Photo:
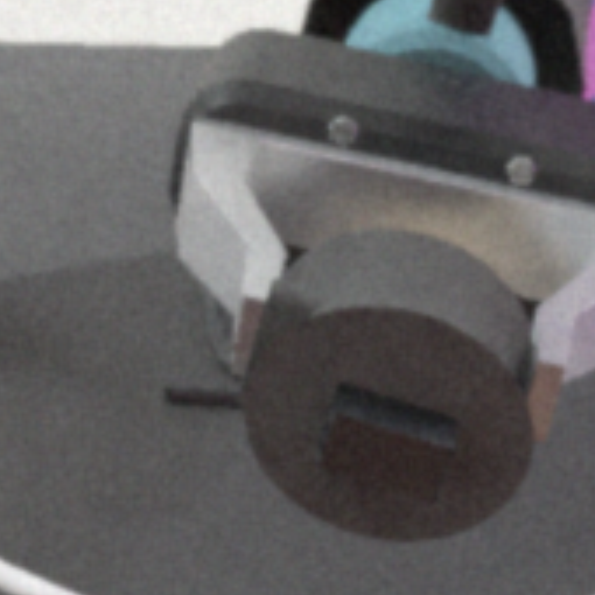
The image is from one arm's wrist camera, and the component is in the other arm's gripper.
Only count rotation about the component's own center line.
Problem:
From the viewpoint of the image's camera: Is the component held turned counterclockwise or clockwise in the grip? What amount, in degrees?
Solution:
6° clockwise
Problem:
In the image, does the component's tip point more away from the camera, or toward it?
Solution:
toward
